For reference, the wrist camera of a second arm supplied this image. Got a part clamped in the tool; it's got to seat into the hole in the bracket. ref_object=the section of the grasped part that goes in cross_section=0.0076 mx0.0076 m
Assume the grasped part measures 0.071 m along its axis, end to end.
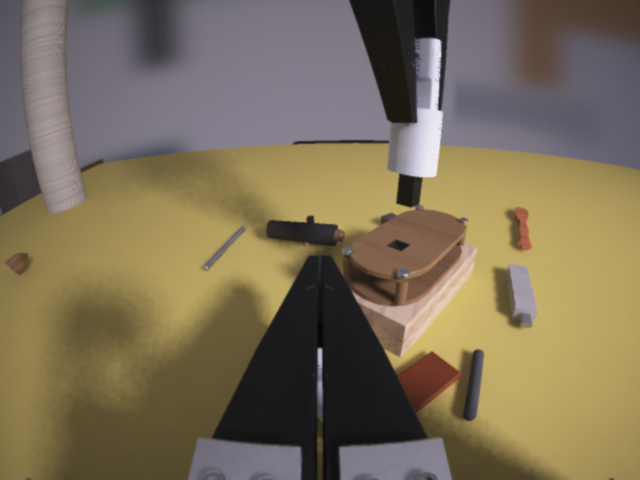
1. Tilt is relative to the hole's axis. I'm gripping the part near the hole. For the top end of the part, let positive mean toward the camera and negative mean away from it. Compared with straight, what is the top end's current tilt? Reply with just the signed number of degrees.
-5
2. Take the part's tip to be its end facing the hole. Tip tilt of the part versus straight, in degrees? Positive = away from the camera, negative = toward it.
-5°
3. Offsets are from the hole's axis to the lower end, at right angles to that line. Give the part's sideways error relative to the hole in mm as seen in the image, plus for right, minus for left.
+3 mm
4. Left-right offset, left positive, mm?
-3 mm
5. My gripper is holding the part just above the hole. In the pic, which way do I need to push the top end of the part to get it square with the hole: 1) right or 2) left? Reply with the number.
2
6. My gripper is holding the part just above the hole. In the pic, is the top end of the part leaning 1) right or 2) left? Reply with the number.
1
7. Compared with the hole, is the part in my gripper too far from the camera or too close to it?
It's too close to the camera.
